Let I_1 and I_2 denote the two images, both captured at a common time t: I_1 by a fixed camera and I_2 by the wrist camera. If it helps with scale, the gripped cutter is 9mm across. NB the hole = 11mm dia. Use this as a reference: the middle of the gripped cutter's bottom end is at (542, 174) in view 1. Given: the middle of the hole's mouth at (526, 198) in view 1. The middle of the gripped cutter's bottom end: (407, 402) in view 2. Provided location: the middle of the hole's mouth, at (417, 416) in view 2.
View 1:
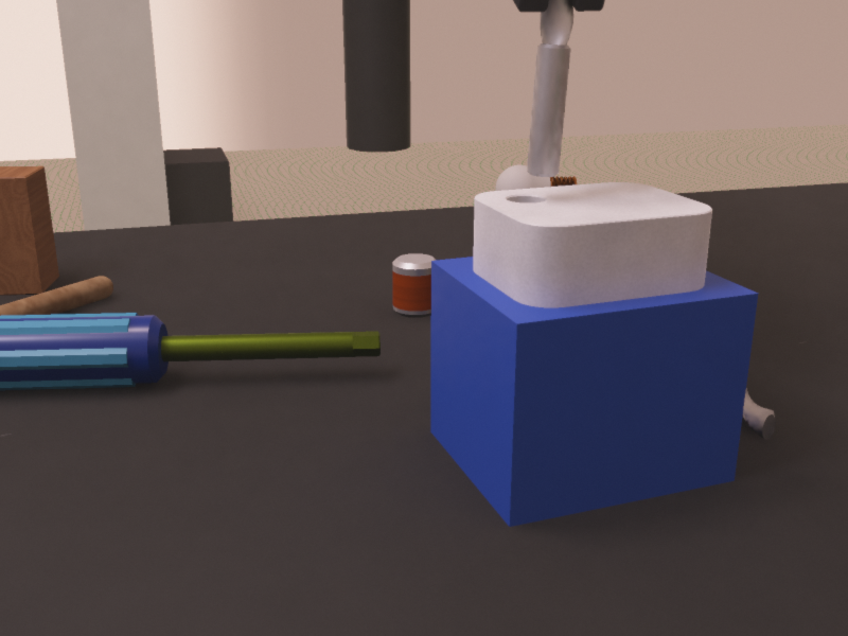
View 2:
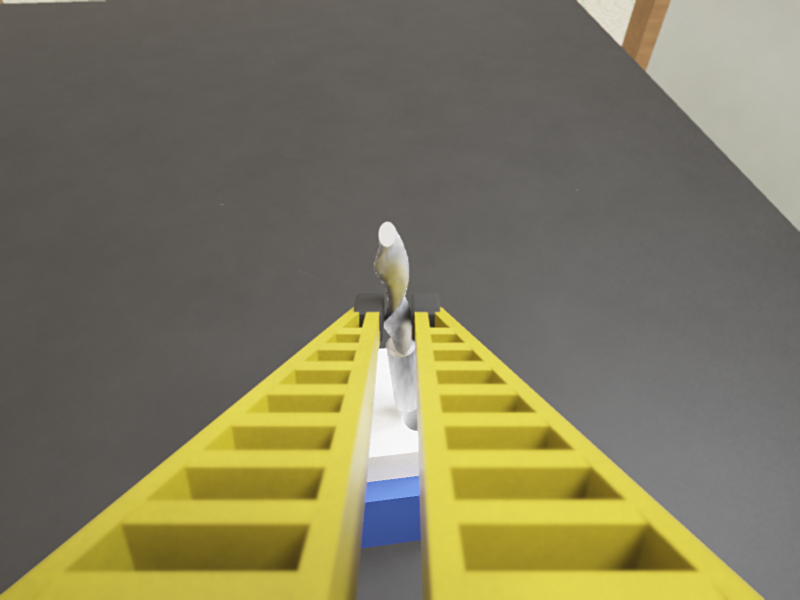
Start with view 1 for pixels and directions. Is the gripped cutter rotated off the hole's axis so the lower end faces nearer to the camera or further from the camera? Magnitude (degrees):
nearer, 1 degree

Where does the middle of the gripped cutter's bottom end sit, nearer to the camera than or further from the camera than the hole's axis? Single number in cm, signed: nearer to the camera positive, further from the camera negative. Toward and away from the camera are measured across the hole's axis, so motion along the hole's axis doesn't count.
0.1

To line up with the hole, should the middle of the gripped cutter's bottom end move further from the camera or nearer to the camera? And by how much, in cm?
further, 0.1 cm

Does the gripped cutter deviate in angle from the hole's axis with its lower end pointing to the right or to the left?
left
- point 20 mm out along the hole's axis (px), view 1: (528, 127)
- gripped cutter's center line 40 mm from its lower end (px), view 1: (556, 25)
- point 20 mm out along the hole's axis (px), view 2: (418, 387)
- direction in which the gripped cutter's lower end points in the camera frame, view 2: [0.06, 0.67, 0.74]
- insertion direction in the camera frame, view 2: [0.01, 0.67, 0.74]
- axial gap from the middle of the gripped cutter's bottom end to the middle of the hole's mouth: 0.7 cm
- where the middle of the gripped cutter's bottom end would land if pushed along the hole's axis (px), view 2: (407, 411)
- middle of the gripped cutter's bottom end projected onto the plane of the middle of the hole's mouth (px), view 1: (541, 199)

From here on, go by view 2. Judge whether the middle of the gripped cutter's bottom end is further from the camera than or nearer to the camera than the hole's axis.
further
